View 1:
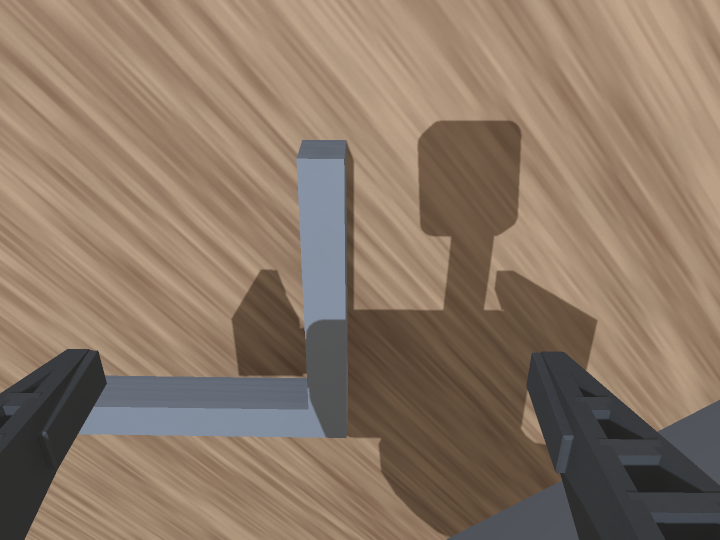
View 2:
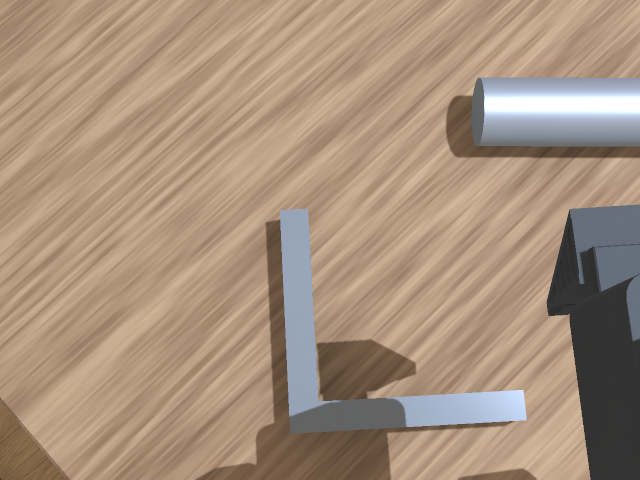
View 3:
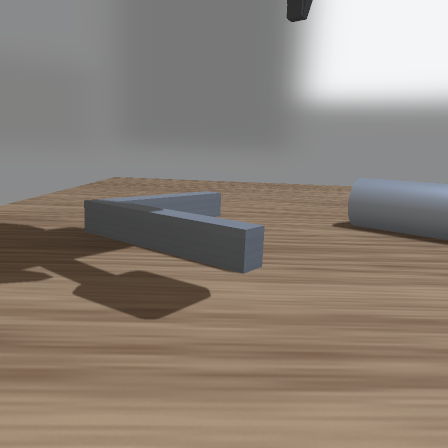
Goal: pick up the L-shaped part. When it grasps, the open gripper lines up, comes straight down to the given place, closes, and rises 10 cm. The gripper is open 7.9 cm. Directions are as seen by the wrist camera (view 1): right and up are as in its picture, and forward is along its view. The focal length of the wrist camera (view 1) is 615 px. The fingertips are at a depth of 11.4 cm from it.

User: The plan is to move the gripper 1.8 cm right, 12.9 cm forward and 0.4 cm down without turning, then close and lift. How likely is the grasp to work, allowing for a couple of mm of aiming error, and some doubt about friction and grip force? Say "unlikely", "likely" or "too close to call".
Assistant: likely

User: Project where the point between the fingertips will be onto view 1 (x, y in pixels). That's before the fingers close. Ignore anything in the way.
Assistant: [384, 324]

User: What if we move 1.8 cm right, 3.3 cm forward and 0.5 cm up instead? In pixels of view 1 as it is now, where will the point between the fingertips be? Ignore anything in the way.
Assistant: [400, 325]

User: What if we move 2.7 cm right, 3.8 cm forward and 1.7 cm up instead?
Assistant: [436, 272]

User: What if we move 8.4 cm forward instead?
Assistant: [334, 326]

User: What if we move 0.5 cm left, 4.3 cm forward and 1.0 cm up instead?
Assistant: [308, 302]
